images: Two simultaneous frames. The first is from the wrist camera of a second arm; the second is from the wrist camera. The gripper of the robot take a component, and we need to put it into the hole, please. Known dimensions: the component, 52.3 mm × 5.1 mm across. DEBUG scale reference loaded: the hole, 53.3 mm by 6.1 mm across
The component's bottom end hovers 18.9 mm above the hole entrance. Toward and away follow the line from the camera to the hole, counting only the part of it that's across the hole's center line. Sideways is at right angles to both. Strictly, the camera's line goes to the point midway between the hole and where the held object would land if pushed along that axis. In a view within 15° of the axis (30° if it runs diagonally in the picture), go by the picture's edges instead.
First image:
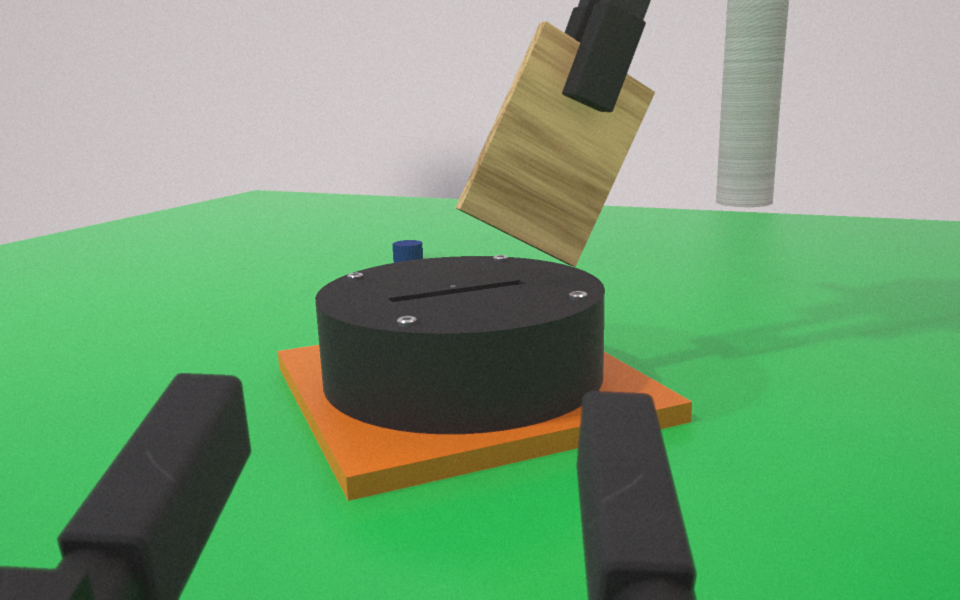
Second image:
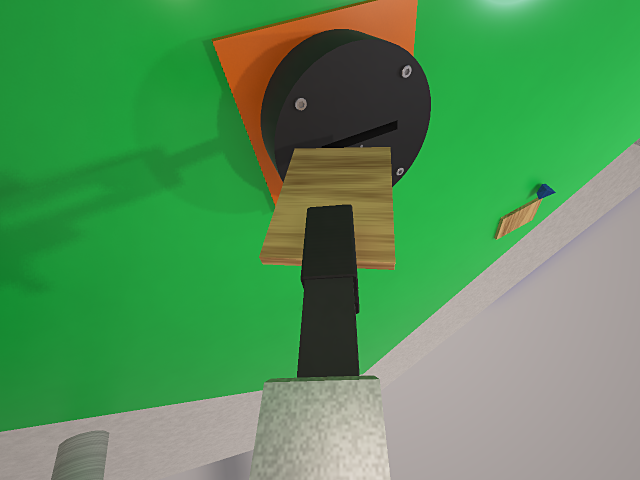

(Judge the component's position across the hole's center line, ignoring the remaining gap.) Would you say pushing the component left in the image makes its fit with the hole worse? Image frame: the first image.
No
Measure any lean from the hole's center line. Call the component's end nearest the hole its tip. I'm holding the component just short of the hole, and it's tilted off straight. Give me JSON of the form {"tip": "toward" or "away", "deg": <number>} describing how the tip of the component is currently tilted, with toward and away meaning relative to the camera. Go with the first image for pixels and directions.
{"tip": "toward", "deg": 16}
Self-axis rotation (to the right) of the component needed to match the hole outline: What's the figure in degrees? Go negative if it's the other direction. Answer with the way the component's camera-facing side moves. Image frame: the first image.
2
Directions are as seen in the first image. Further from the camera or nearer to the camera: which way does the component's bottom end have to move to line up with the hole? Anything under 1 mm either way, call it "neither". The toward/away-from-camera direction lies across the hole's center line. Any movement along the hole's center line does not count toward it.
nearer
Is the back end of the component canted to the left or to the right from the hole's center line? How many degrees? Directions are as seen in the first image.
right, 26°
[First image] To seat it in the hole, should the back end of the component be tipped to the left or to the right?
left
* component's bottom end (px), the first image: (517, 238)
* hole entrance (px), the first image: (458, 290)
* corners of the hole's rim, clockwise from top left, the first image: (387, 298), (519, 280), (526, 283), (392, 302)
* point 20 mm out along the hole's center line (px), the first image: (456, 238)
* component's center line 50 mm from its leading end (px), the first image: (573, 115)
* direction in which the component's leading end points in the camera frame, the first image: [-0.42, 0.91, 0.01]
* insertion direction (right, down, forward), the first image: [0.03, 0.96, 0.27]
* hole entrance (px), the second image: (360, 137)
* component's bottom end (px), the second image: (341, 151)
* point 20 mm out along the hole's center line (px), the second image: (376, 151)
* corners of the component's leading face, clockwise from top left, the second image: (294, 148), (390, 146), (389, 154), (296, 156)
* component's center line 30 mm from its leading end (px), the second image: (336, 188)
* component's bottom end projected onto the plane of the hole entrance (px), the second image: (328, 137)
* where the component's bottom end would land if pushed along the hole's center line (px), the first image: (517, 287)
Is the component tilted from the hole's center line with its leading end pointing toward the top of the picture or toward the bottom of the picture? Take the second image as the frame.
up
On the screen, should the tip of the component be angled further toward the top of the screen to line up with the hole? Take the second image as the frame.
No
